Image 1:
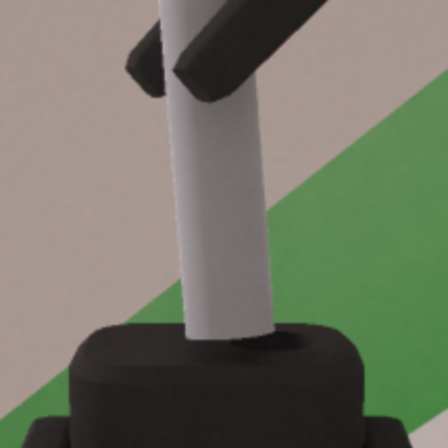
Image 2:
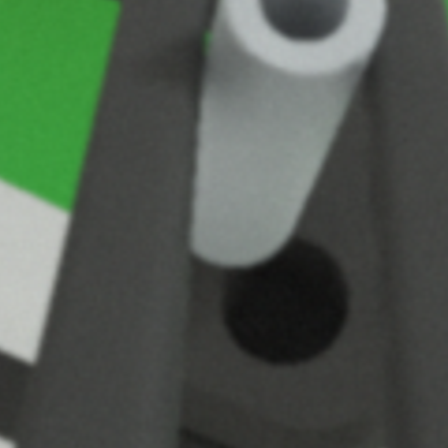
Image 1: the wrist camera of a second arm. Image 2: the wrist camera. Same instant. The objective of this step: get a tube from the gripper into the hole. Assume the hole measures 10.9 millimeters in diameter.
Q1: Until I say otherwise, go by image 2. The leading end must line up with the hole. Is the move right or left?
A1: Right

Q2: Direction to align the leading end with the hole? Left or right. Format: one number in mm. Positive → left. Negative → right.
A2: -4.3

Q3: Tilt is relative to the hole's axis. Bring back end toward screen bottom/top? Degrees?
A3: Toward screen bottom, 2°

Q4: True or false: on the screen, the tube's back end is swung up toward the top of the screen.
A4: True

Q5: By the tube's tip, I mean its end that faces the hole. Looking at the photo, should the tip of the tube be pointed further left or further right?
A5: It should be pointed further right.

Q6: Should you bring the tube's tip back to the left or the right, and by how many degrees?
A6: The right, 8°

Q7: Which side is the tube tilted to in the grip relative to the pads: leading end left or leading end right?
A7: Left

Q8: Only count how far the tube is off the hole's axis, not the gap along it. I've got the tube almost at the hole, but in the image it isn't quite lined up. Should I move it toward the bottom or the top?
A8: bottom

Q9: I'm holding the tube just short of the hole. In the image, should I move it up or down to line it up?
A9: down
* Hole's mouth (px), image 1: (271, 340)
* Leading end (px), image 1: (230, 333)
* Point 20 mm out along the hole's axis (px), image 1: (273, 181)
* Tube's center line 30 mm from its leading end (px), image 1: (210, 79)
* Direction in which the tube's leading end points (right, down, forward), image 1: [0.08, 0.99, 0.10]
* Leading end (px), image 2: (233, 202)
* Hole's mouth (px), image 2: (284, 300)
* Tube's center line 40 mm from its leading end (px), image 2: (293, 31)
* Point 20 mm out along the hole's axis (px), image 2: (282, 240)
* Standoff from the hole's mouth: 2.5 mm
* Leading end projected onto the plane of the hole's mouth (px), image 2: (234, 210)
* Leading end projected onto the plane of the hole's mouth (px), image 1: (230, 354)
